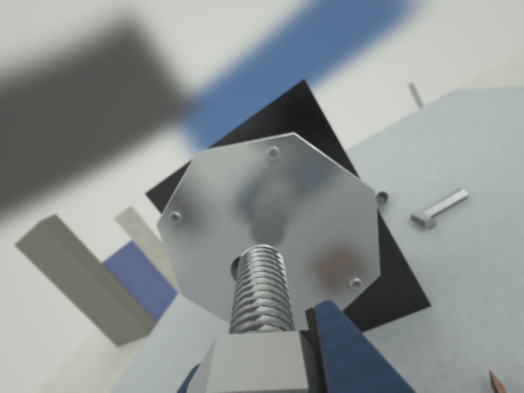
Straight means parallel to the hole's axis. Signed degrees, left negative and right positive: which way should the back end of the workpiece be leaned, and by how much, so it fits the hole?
-6°

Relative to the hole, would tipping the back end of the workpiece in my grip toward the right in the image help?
No

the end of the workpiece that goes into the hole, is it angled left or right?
left

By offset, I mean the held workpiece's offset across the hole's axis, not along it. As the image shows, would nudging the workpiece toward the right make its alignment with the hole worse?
Yes

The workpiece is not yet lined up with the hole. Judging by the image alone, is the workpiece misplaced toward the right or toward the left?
Toward the right

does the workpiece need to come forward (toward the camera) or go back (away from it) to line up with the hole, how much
back, 12.9 mm

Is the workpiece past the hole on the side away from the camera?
No
